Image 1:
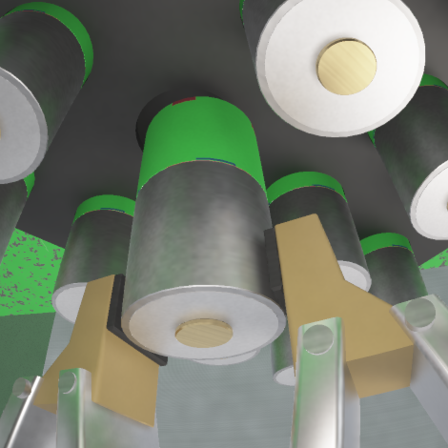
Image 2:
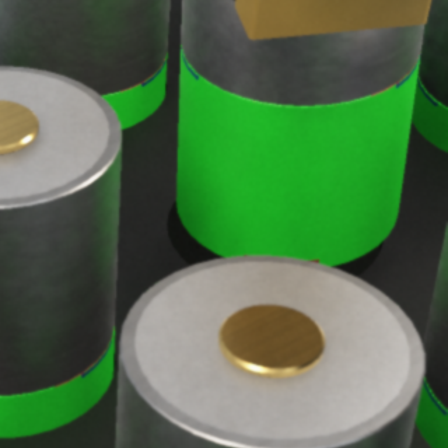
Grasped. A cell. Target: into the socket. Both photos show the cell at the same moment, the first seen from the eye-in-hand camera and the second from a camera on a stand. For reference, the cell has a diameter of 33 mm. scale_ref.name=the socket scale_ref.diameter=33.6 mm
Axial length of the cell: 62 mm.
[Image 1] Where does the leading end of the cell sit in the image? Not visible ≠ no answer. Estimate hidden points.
(200, 143)
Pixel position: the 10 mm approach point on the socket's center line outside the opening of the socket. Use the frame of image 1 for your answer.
(186, 152)
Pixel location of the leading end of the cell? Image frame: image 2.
(285, 204)
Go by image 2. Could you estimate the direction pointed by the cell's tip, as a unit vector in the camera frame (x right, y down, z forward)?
[0.09, 0.73, 0.68]
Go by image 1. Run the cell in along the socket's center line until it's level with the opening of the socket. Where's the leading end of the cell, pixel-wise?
(201, 129)
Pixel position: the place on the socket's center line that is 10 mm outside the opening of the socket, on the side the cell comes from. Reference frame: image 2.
(280, 175)
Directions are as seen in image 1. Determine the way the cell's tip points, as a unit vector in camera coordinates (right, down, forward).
[-0.03, -0.80, 0.60]
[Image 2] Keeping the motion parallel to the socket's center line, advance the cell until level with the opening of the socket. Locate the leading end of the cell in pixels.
(280, 245)
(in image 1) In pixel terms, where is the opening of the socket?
(187, 134)
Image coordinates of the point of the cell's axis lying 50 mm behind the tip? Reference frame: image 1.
(203, 284)
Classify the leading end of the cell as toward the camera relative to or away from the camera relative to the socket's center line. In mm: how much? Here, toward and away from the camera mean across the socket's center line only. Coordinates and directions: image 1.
toward, 2 mm
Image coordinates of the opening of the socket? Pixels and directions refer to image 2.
(274, 227)
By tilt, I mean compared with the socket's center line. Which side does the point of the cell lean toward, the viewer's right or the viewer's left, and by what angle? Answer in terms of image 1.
The viewer's left, 2°
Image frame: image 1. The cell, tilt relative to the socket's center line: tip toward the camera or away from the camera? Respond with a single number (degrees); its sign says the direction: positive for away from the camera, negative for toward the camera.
-1
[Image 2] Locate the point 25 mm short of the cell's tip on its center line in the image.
(297, 64)
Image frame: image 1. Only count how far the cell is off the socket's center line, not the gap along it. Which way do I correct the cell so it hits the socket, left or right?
left
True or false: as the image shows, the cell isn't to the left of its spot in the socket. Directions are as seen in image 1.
True
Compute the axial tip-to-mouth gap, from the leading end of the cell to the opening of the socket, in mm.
8 mm
